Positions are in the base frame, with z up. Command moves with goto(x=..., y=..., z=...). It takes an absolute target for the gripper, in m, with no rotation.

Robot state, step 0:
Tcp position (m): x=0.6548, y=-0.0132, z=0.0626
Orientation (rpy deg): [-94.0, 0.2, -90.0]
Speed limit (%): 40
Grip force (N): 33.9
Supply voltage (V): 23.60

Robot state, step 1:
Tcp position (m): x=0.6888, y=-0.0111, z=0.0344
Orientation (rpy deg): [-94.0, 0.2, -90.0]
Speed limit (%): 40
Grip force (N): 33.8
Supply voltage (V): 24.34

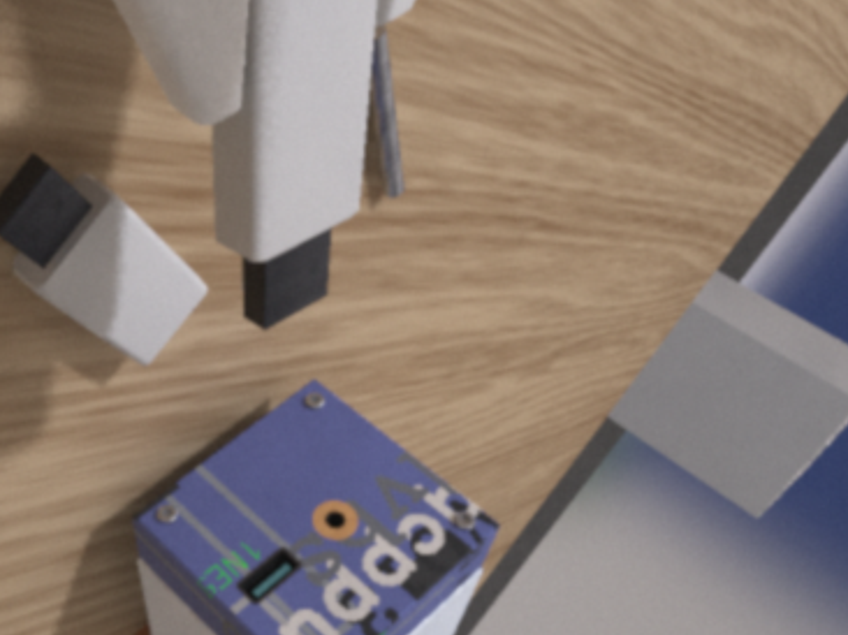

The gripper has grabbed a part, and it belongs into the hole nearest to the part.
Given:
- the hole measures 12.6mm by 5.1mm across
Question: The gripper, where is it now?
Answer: x=0.6888, y=-0.0111, z=0.0344
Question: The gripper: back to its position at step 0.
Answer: goto(x=0.6548, y=-0.0132, z=0.0626)
